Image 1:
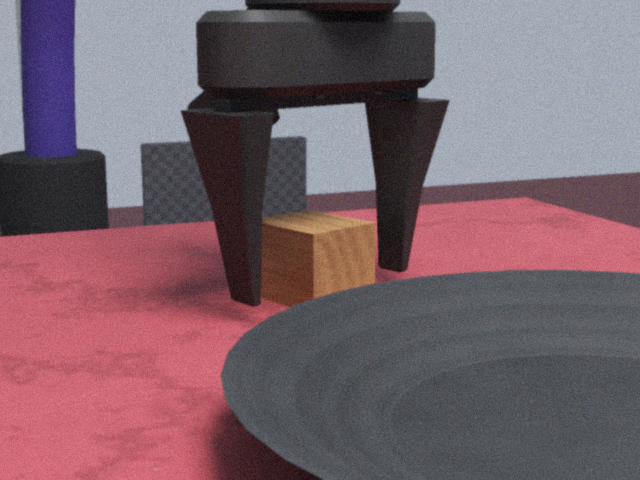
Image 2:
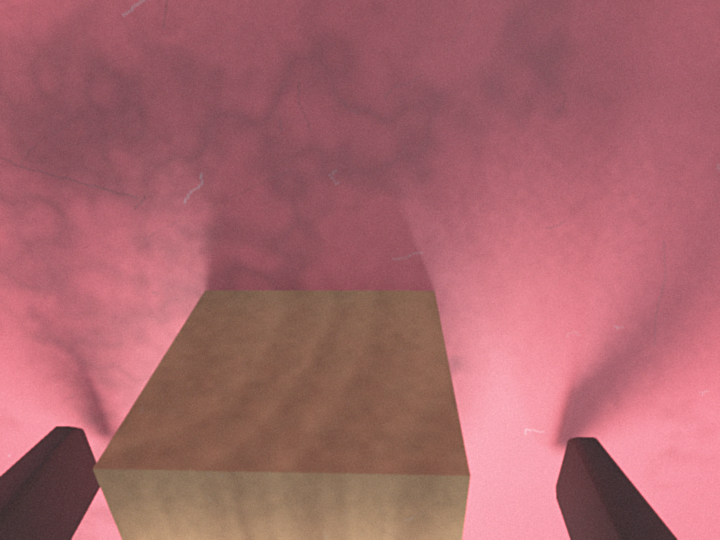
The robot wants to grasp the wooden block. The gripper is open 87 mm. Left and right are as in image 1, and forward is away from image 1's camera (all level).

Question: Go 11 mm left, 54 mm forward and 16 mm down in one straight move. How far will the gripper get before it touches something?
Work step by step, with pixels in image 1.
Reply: Path of the gripper's tip: (323, 285) to (302, 290)
Height above the table: 7 mm to -9 mm
After 26 mm, a finger hits the table at (367, 270).
Answer: About 26 mm
